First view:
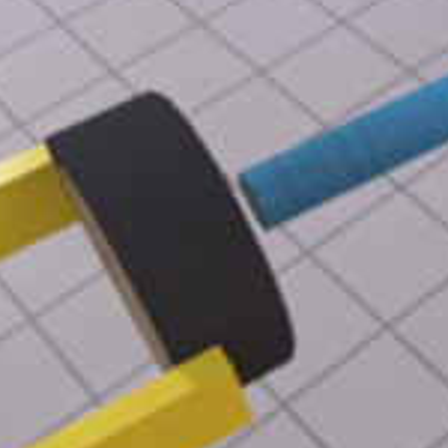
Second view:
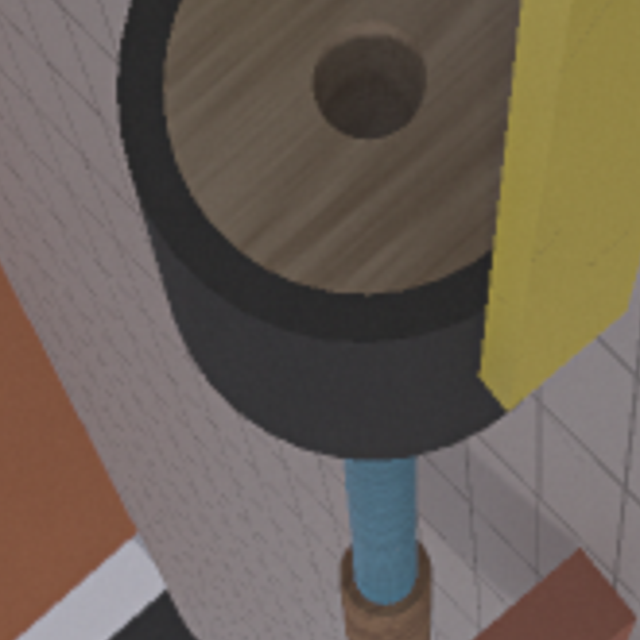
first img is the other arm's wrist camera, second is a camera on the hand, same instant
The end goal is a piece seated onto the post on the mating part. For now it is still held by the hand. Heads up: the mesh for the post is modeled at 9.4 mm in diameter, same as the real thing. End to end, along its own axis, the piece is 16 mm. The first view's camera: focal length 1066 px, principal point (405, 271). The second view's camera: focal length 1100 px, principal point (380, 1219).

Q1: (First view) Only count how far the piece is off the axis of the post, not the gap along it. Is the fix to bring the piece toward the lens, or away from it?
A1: Toward the lens, 0.8 mm.
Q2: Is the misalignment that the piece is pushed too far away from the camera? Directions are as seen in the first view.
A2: Yes
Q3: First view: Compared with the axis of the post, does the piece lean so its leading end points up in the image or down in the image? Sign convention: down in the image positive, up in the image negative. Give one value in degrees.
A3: -1
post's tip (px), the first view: (252, 202)
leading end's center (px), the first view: (223, 226)
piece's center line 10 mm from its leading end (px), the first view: (159, 258)
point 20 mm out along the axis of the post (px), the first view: (123, 264)
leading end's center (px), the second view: (378, 244)
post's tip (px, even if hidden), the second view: (372, 299)
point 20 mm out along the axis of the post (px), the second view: (363, 116)
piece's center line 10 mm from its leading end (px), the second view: (373, 149)
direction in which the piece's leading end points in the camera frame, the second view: [0.04, -0.04, 1.00]
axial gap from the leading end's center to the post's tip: 5.3 mm
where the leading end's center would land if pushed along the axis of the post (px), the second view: (380, 286)
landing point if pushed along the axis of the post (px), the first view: (255, 211)
